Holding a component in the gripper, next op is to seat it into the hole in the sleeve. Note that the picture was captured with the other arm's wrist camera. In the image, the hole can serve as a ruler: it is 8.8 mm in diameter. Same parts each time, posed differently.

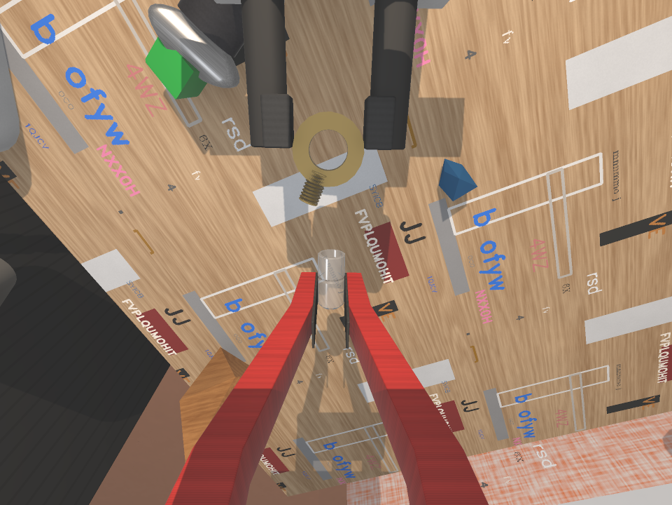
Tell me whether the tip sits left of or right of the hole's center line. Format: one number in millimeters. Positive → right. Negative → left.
-9.4
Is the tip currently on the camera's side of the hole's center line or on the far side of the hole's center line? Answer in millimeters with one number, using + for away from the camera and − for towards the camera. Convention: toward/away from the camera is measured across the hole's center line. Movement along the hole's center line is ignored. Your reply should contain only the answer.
-0.1
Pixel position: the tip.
(307, 202)
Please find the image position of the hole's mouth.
(331, 253)
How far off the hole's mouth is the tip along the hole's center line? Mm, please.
21.3 mm

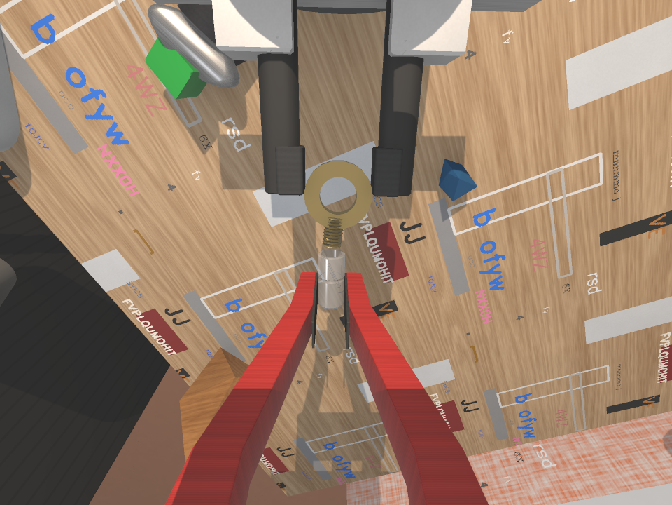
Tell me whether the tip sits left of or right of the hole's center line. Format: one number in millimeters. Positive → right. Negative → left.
0.0
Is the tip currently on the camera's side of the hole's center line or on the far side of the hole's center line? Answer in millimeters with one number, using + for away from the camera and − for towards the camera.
0.2
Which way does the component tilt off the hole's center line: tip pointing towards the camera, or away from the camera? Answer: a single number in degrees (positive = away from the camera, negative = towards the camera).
-1
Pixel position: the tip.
(331, 245)
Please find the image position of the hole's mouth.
(331, 253)
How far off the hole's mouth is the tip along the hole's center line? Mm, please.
3.3 mm
